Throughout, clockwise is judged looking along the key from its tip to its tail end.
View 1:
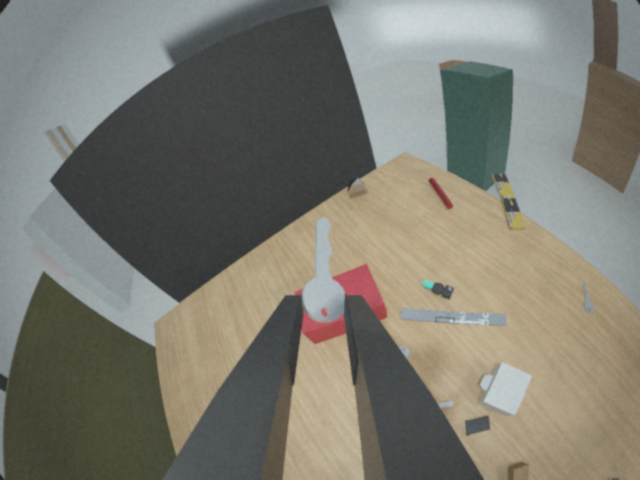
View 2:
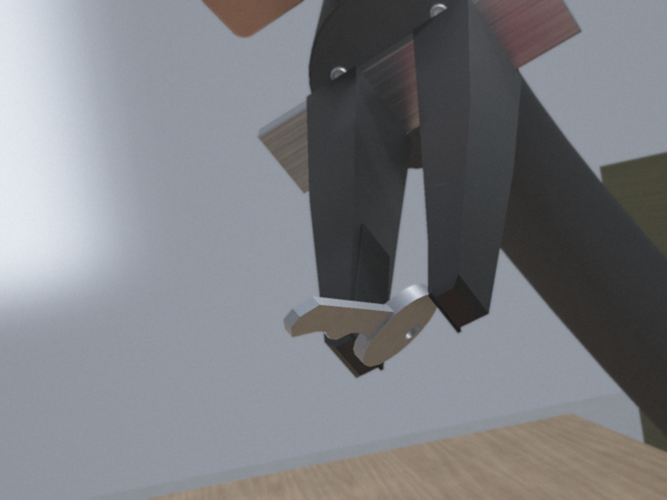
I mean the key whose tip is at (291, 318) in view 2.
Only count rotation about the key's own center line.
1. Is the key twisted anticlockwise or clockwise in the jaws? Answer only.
anticlockwise
